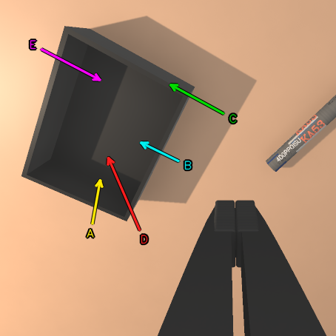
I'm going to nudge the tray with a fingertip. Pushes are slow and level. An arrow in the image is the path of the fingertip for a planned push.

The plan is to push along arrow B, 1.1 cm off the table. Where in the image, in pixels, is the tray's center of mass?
(111, 129)

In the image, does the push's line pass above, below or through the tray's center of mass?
Through it

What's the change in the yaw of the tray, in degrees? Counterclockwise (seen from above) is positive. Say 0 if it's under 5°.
0
